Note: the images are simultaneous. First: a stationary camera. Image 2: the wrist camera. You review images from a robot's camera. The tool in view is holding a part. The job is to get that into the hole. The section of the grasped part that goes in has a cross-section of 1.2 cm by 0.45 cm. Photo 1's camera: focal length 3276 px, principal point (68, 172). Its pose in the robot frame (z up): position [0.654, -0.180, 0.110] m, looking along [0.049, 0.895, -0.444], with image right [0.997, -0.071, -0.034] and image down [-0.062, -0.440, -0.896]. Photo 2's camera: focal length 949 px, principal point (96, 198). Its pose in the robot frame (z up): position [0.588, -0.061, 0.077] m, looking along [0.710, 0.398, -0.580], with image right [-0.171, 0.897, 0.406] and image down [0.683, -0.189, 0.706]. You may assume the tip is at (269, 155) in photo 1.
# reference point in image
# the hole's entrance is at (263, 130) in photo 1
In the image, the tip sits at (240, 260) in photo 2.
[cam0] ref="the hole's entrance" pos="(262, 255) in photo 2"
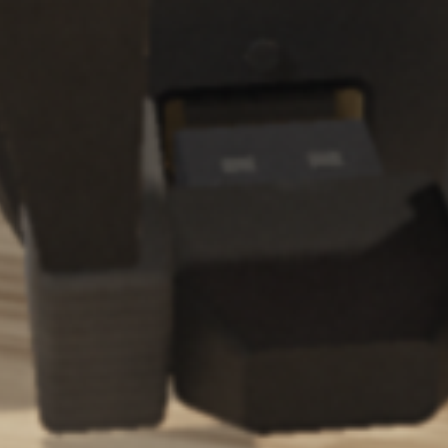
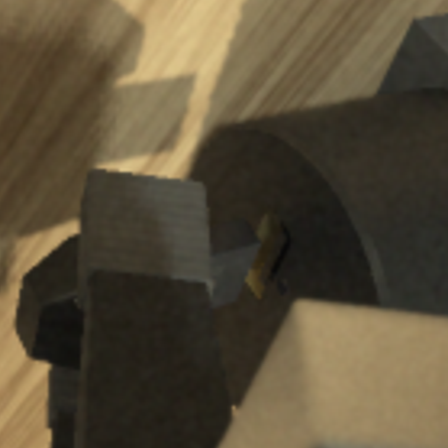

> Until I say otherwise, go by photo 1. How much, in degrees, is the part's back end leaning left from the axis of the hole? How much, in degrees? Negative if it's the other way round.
-0.3
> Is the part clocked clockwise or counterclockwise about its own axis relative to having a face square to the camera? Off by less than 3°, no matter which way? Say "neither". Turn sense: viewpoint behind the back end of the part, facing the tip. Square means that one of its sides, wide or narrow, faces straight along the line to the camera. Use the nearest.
clockwise
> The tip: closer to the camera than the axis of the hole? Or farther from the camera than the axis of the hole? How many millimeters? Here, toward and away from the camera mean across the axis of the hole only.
farther, 0.1 mm
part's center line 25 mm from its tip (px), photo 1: (328, 348)
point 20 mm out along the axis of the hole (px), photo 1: (306, 278)
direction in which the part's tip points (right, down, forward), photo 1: [-0.08, -0.43, 0.90]
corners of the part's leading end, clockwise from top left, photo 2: (245, 215), (263, 242), (236, 302), (220, 276)
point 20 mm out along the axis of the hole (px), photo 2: (125, 290)
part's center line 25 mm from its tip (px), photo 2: (63, 307)
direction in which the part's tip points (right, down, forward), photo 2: [0.90, -0.20, 0.40]
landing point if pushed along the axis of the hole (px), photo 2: (262, 254)
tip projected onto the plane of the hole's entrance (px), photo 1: (263, 132)
